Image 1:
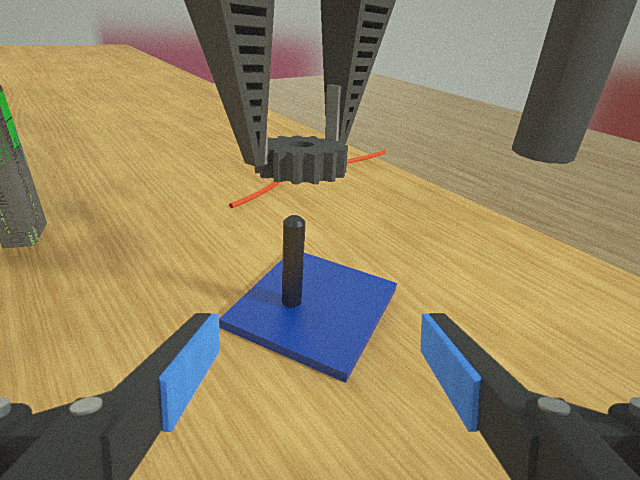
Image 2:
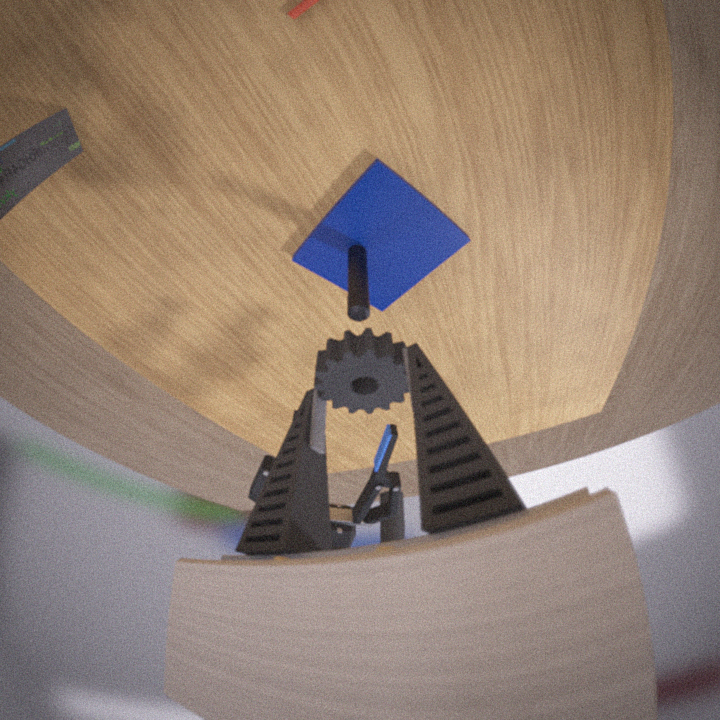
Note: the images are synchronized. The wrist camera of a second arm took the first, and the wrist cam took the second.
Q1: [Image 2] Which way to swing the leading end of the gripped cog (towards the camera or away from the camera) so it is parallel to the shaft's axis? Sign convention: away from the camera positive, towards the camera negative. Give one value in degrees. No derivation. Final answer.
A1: -7.0
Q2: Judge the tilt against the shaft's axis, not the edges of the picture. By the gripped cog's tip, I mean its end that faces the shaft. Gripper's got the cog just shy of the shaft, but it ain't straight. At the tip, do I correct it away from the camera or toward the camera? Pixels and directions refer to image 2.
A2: Toward
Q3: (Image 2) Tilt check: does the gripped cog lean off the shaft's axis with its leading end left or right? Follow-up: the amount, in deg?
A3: Left, 0.3 deg
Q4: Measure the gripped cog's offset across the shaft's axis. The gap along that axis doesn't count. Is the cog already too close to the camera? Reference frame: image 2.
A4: No
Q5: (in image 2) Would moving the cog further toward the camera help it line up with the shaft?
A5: Yes
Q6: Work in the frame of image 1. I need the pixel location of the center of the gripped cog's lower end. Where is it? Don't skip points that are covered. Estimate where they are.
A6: (300, 171)
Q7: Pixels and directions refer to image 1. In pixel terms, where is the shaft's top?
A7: (294, 218)
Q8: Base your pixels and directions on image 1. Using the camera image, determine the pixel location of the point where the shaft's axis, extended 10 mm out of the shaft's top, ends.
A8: (295, 200)
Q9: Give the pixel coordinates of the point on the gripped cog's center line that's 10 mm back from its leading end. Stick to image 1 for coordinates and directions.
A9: (301, 150)
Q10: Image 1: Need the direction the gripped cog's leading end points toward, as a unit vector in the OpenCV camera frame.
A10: [-0.04, 0.91, 0.42]
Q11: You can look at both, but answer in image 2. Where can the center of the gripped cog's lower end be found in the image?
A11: (363, 363)
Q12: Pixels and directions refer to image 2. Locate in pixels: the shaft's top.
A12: (358, 316)
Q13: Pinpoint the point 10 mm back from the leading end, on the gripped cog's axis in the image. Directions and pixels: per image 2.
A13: (364, 381)
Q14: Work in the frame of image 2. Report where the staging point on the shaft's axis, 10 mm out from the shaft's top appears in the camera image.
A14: (359, 332)
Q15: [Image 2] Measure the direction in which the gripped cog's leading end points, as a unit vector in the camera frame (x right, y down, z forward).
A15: [-0.02, -0.73, 0.68]
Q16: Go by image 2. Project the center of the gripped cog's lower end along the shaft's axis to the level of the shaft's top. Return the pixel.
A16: (362, 320)
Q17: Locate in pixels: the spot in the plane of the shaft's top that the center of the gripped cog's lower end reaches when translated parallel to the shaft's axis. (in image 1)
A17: (298, 220)
